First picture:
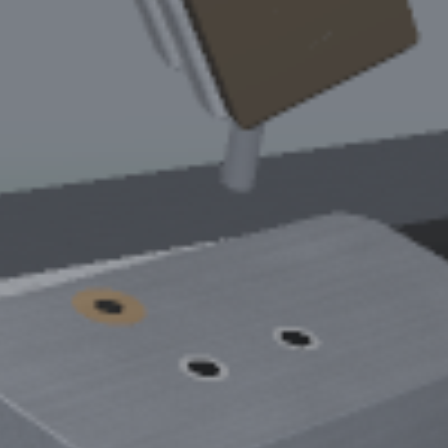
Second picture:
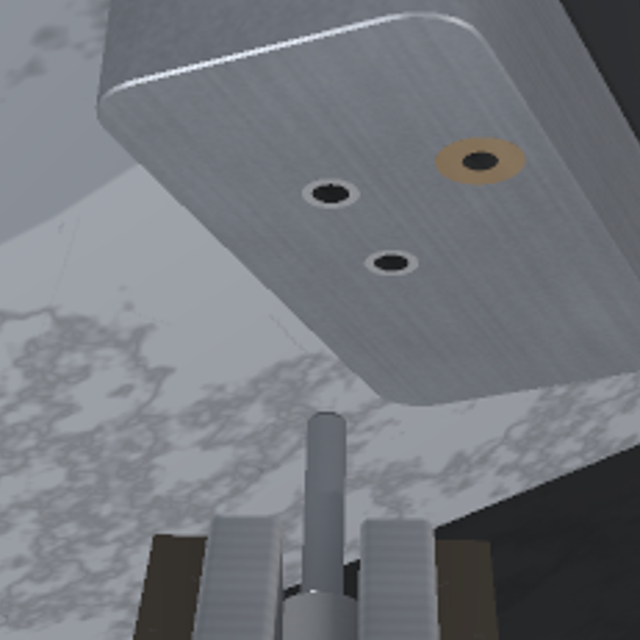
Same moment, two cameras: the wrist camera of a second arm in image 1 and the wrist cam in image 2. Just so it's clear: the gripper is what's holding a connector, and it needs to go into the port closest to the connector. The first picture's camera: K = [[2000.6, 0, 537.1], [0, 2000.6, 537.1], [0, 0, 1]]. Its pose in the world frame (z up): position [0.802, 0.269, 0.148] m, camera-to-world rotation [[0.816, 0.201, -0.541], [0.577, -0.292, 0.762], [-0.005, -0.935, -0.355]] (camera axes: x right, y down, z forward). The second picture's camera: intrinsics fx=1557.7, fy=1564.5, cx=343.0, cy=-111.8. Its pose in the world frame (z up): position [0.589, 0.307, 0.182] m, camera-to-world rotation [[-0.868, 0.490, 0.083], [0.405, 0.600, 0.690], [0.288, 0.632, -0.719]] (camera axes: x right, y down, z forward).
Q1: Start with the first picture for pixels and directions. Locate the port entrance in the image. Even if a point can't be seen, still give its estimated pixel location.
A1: (203, 368)
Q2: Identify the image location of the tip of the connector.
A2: (235, 187)
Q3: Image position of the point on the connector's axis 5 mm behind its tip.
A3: (243, 150)
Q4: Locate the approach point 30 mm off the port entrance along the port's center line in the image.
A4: (246, 156)
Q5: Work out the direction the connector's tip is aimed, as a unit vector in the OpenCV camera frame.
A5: [-0.26, 0.81, 0.52]
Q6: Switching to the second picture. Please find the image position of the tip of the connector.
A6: (327, 416)
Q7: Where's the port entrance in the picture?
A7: (330, 193)
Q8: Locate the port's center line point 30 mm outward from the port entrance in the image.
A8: (326, 460)
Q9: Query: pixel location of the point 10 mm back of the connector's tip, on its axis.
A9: (324, 517)
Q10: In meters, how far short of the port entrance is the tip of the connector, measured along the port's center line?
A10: 0.0259 m
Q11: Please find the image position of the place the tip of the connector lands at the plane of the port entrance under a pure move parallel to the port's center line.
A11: (330, 190)
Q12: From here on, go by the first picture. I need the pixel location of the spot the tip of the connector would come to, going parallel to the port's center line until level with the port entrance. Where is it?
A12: (199, 368)
